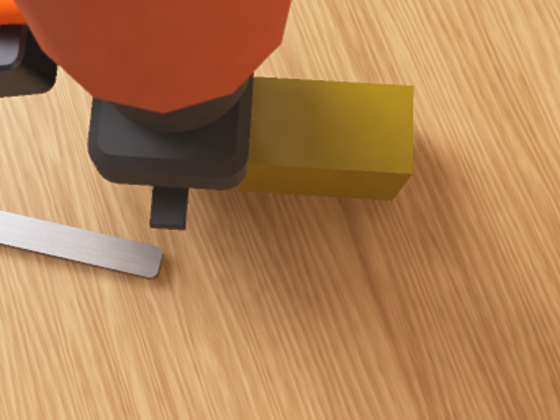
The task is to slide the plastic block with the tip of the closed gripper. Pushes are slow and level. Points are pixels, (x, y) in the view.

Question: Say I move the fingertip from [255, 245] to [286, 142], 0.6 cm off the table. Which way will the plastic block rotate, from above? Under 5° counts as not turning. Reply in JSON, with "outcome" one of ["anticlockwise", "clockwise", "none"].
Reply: {"outcome": "clockwise"}

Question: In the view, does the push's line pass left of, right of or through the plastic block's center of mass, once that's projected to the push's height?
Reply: Left of it

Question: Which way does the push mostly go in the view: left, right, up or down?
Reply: up
